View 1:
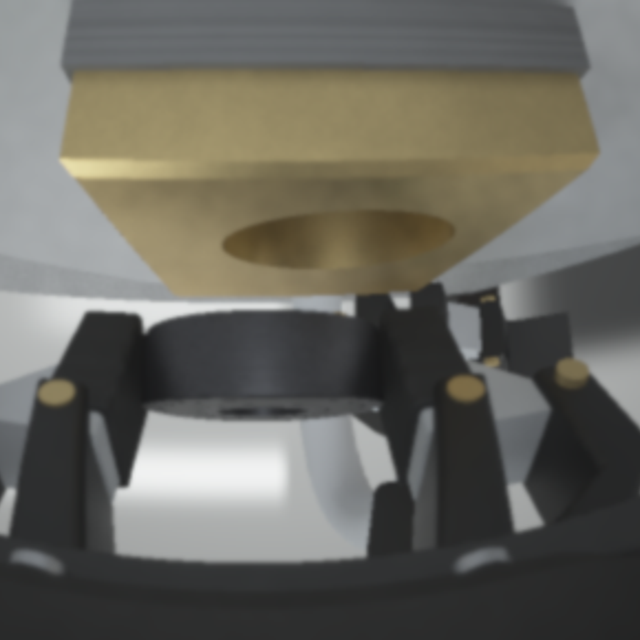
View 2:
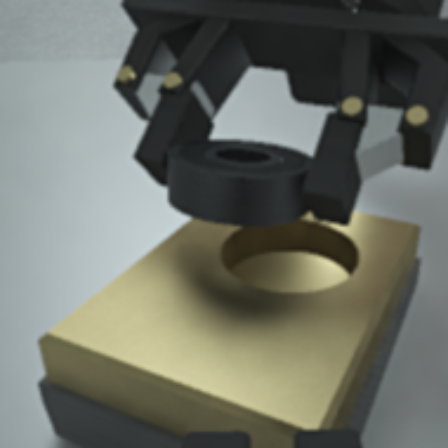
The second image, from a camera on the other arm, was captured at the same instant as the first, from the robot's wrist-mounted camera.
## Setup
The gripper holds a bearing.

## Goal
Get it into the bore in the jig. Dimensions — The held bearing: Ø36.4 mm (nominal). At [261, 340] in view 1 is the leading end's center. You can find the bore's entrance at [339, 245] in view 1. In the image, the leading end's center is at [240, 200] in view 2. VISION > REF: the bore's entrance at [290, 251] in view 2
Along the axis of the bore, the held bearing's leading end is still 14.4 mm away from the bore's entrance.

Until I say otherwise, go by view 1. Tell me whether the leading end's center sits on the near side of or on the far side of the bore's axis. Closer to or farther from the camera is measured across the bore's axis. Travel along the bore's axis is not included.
far side
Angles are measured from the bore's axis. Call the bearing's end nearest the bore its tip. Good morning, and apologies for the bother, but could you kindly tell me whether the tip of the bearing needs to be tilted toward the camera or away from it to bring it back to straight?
Toward
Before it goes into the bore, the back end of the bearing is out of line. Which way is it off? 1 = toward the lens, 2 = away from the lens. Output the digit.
1
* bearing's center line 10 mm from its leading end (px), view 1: [262, 401]
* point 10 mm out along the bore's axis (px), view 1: [342, 307]
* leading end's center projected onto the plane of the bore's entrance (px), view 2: [240, 248]
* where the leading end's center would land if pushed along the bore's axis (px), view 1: [261, 253]
